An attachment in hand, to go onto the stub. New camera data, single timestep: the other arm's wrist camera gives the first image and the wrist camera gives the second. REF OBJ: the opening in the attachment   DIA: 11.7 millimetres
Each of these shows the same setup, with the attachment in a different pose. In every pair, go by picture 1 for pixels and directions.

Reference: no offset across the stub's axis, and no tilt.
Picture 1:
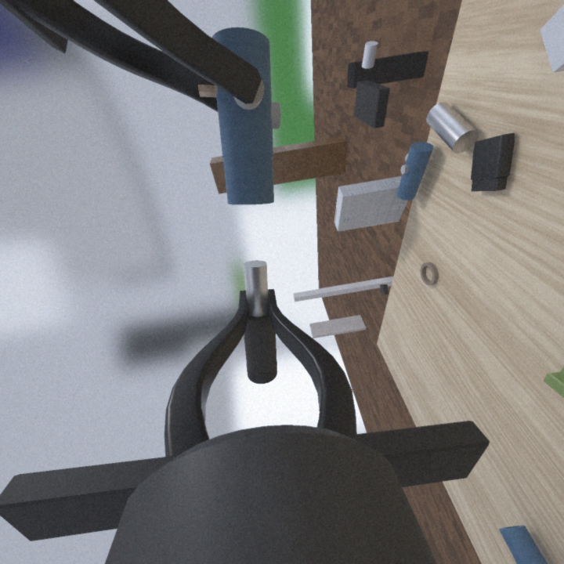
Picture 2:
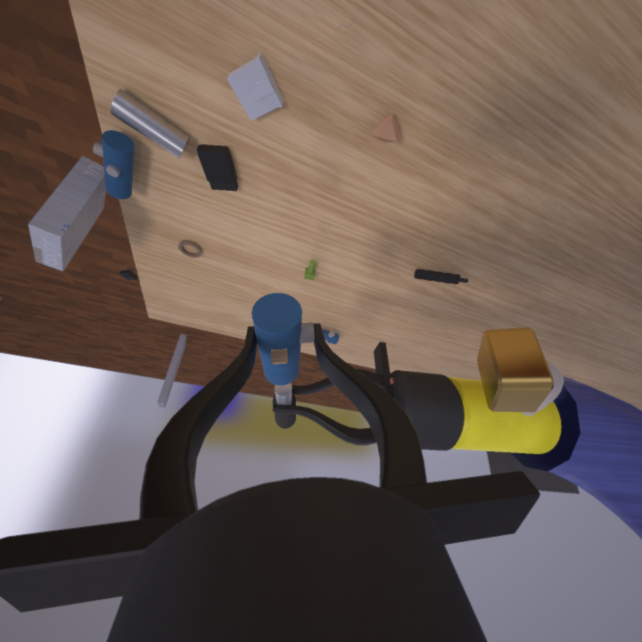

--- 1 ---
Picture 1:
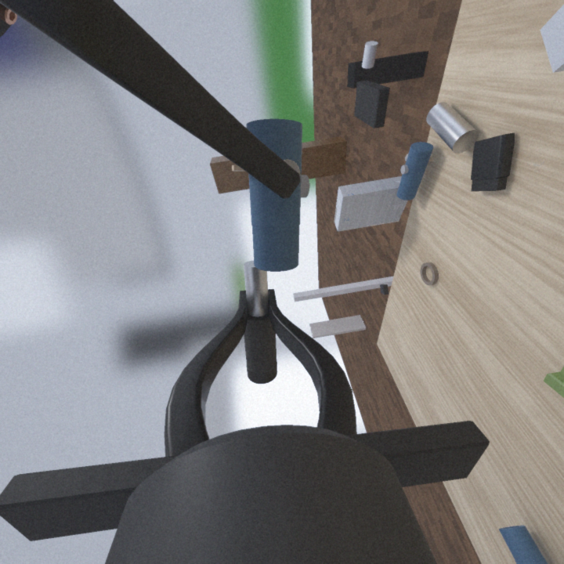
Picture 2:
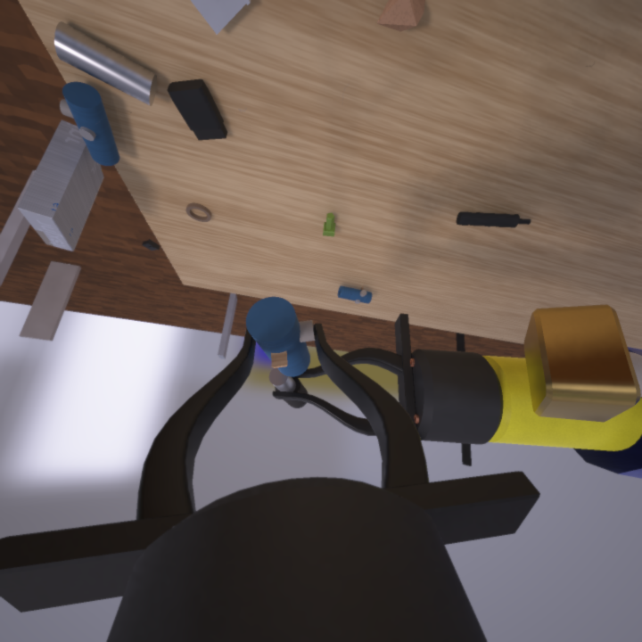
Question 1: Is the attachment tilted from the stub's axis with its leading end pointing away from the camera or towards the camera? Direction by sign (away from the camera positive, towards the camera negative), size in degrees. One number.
0.3

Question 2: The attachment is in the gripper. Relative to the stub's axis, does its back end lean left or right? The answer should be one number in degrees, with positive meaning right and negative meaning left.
0.9

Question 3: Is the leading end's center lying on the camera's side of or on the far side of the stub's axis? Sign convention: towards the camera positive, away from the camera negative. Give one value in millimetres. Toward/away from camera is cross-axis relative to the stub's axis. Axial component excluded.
7.6

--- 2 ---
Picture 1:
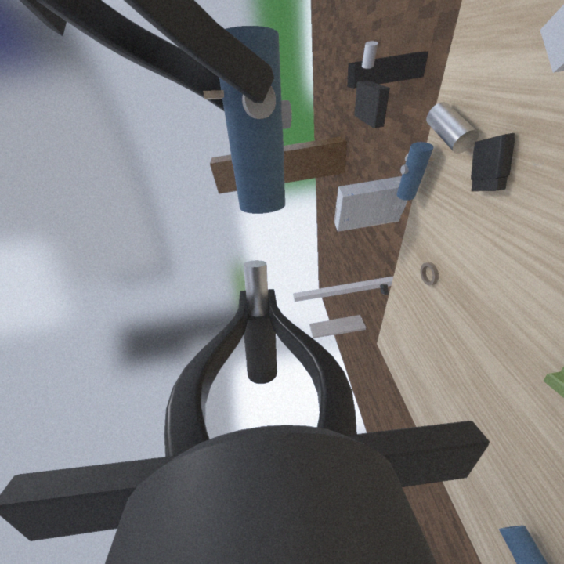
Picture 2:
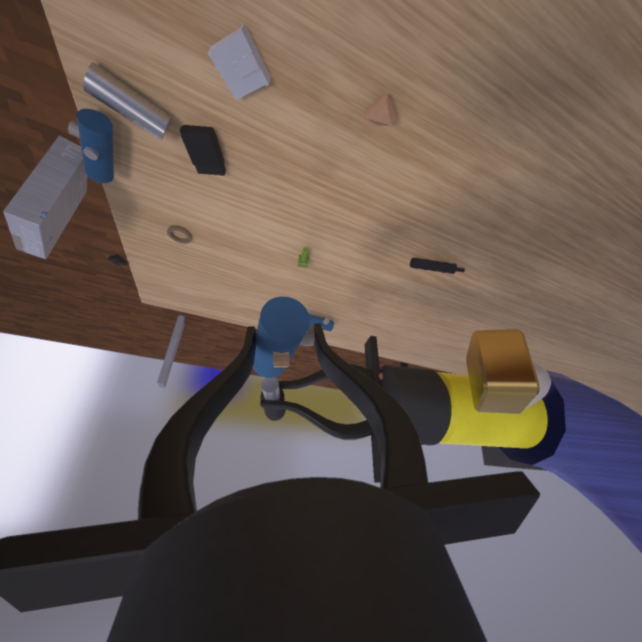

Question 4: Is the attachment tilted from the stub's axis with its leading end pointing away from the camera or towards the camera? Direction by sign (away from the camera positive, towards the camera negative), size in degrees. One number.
11.5

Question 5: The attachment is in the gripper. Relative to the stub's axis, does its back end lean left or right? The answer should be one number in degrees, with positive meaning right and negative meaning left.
-3.0

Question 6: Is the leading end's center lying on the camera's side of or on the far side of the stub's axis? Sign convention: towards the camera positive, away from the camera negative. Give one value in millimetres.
0.9

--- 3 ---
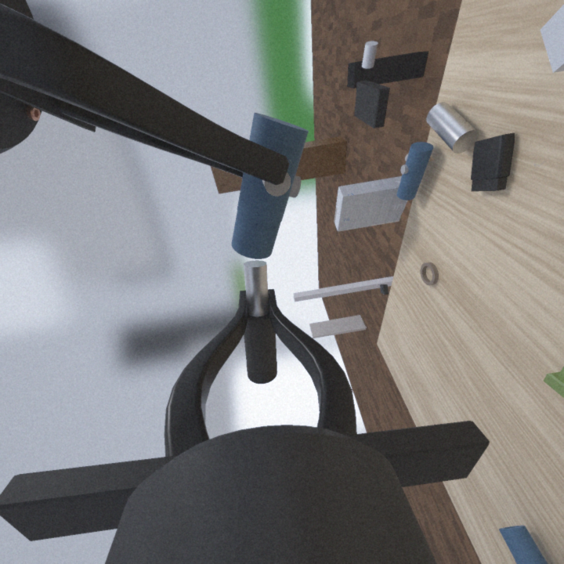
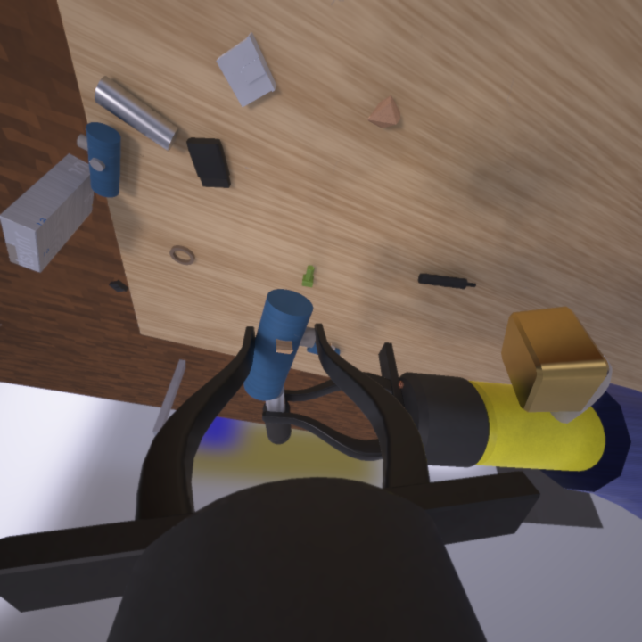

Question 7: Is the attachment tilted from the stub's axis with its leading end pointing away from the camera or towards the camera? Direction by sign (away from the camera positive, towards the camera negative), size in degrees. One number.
16.0

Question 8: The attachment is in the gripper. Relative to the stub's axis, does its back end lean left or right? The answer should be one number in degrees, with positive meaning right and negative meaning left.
15.2

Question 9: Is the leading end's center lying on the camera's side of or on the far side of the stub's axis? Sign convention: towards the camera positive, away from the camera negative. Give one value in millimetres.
-5.3

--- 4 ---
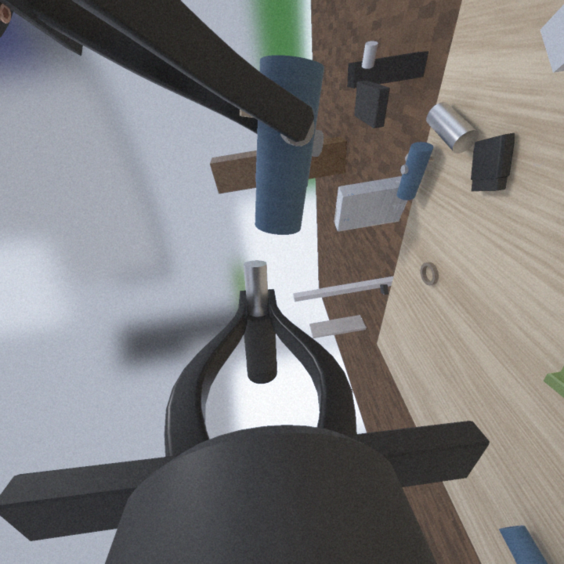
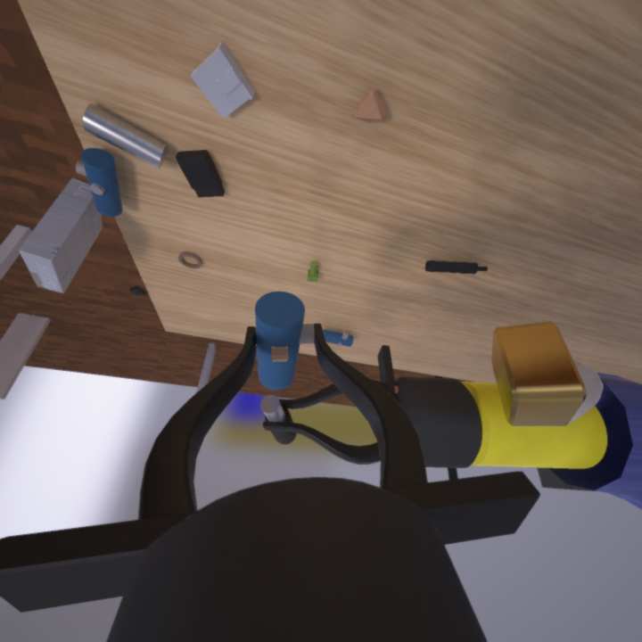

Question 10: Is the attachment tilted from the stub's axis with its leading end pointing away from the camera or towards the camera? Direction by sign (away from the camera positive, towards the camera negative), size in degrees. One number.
10.2

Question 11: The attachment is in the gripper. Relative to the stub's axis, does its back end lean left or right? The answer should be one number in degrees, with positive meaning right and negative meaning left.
5.9

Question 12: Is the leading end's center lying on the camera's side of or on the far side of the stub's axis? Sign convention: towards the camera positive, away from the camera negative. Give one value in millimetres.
5.3

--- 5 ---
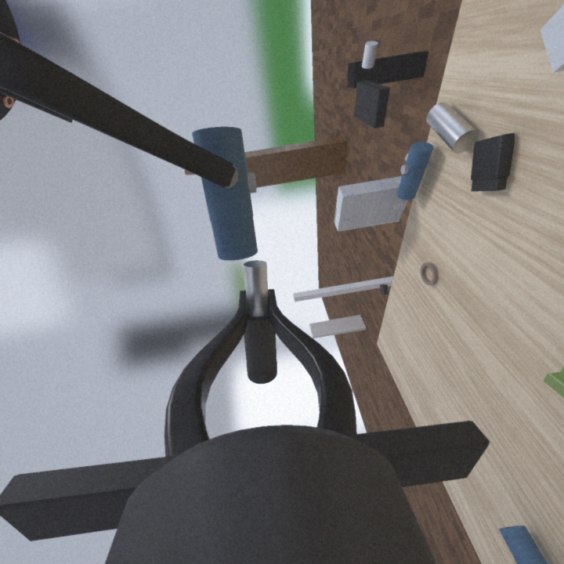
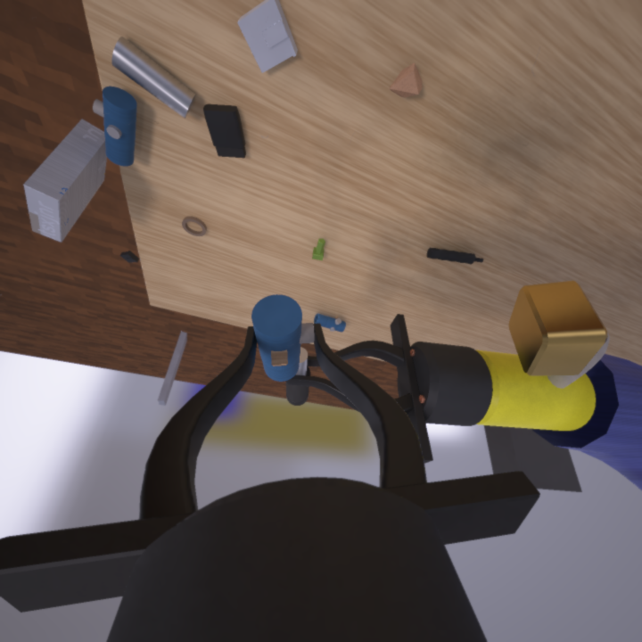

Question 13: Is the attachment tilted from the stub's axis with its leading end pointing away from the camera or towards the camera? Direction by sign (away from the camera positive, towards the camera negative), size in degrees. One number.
0.3

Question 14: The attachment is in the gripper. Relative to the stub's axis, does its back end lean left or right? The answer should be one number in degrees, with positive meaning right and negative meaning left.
-4.3

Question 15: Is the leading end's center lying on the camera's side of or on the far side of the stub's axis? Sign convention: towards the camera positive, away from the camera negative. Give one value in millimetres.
-9.6
